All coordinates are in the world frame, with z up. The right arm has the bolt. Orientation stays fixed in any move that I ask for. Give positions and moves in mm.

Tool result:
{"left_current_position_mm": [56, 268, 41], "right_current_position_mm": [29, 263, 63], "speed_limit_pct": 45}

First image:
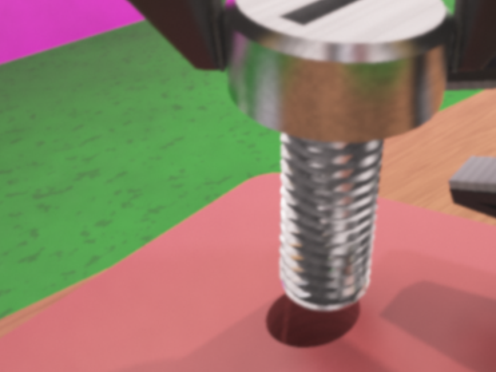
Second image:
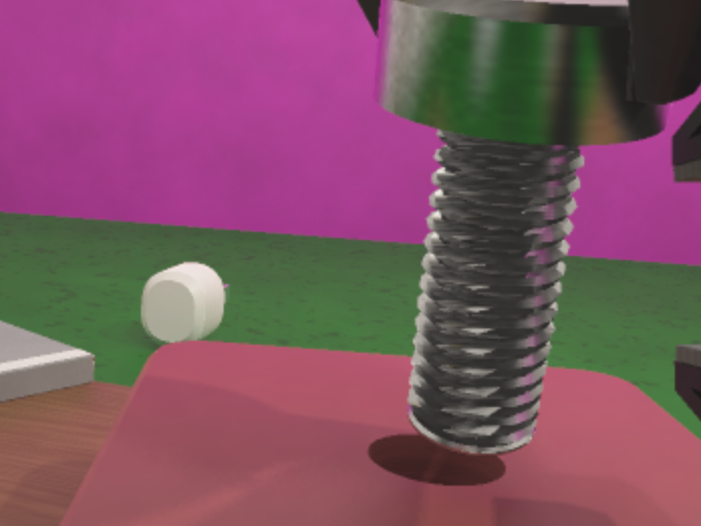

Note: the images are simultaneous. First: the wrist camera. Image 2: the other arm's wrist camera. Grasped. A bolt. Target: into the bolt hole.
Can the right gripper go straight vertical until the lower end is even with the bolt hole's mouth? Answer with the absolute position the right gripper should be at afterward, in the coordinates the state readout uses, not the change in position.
[29, 263, 56]

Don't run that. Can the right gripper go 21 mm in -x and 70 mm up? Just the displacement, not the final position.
[-21, 0, 70]
